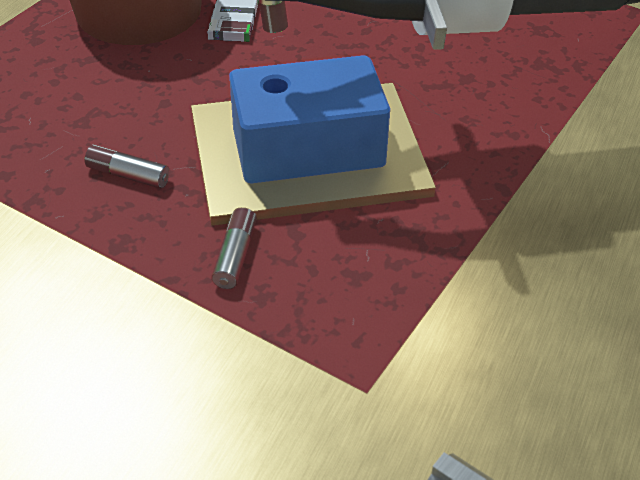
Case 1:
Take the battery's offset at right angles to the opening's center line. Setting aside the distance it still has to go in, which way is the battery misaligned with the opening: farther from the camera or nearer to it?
Farther
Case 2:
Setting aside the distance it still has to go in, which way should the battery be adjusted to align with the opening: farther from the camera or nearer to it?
Nearer
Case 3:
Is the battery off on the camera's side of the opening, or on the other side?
the other side
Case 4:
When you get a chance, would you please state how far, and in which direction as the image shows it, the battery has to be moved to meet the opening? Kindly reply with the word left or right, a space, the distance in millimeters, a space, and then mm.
left 1.0 mm
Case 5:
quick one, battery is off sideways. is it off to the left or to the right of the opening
to the right
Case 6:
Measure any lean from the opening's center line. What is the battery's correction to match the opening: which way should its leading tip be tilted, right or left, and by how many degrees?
Left, 6 degrees
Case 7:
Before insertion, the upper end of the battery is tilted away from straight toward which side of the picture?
Left
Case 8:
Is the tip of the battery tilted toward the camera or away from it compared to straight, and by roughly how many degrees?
Toward the camera, 6°
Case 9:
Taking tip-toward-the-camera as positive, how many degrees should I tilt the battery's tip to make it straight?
-6 degrees
